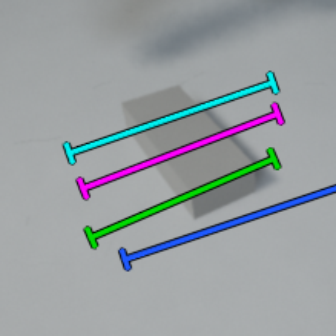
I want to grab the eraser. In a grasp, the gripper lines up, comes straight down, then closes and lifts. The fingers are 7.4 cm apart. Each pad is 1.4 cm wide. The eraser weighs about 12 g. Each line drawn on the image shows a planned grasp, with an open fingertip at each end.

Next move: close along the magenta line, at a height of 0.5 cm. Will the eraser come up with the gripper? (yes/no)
yes
